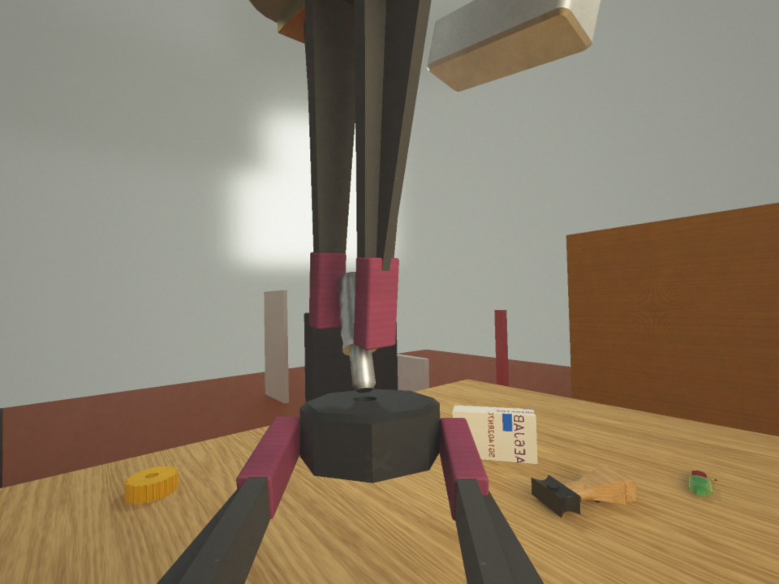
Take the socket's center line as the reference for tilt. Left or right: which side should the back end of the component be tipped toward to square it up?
Right
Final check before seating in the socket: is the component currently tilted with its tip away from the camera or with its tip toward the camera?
It is tilted with its tip 26° toward the camera.
